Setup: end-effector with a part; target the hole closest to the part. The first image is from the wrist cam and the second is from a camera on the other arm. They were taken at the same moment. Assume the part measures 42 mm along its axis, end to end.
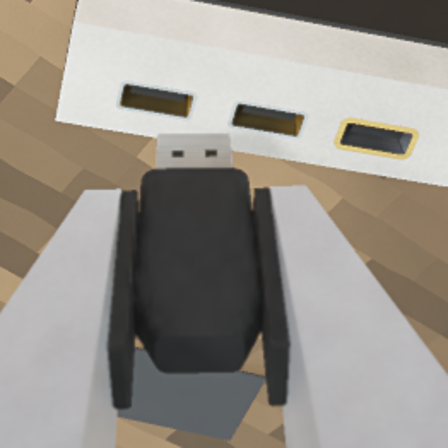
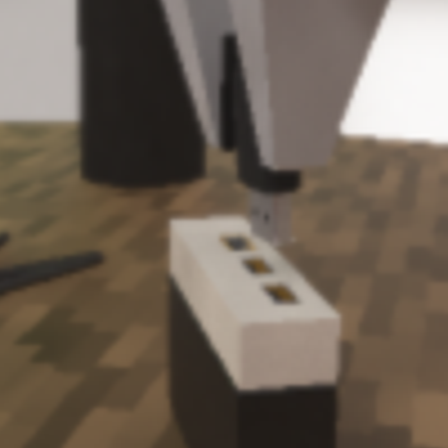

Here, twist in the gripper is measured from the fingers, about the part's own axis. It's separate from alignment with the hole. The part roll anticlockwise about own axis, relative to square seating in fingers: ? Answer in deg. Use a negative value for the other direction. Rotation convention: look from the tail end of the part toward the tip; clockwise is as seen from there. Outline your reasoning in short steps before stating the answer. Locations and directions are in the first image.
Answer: Across its tip, its midline runs from [157, 144] to [229, 143]
Square in the fingers, that would run from [157, 144] to [229, 142]
So it's rolled about 1° clockwise
So: -1

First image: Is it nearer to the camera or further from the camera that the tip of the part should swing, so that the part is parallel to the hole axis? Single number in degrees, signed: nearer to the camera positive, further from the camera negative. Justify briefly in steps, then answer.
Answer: If it were straight, the part would be seen about 40° from end-on
It's seen about 36° from end-on
Its tail end leans 40 - 36 = 4° nearer to the camera, so its tip points further from the camera
So: 4

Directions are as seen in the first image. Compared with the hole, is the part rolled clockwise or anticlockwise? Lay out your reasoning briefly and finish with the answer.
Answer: Across its tip, its midline runs from [157, 144] to [229, 143]
Matched to the hole, that would run from [158, 137] to [228, 149]
So it's rolled about 13° anticlockwise
So: Anticlockwise

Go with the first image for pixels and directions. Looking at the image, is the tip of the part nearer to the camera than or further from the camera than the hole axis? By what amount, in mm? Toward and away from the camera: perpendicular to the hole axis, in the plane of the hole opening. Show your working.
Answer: The first image: tip at [193, 143], hole at [156, 100]
The second image: tip at [270, 238], hole at [280, 293]
Let g be the gap along the axis, d the offset away from the first image's camera, and s the offset to the right in the first image
s ≈ 6.5 mm
In the first image it looks 6.8 mm out along the axis: 0.6 g + 0.8 d - 0.03 s = 6.8
In the second image it looks 12.2 mm out along the axis: 0.95 g + 0.15 d + 0.29 s = 12.2
Solving: g = 10.8 mm, d = 0.7 mm
So: Further, 0.7 mm

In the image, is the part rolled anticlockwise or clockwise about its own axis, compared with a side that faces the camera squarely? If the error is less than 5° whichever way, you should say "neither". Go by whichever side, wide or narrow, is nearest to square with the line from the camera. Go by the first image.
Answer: neither
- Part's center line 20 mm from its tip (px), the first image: [196, 227]
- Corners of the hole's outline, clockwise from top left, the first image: [124, 83], [194, 95], [188, 118], [118, 106]
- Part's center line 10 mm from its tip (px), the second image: [269, 194]
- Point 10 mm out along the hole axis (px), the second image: [282, 250]
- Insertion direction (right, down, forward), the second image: [-0.01, 0.91, 0.42]
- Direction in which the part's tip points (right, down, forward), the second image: [0.05, 0.89, 0.44]
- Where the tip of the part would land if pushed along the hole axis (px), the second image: [269, 284]
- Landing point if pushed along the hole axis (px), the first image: [193, 103]

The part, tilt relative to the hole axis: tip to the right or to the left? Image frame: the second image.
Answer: Right

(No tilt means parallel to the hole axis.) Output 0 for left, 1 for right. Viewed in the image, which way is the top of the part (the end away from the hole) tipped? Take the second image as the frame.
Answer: 0

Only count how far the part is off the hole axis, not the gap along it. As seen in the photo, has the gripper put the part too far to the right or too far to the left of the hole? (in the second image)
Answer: It has put it too far to the left.

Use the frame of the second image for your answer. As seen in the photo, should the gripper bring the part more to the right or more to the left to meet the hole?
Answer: It should bring it more to the right.
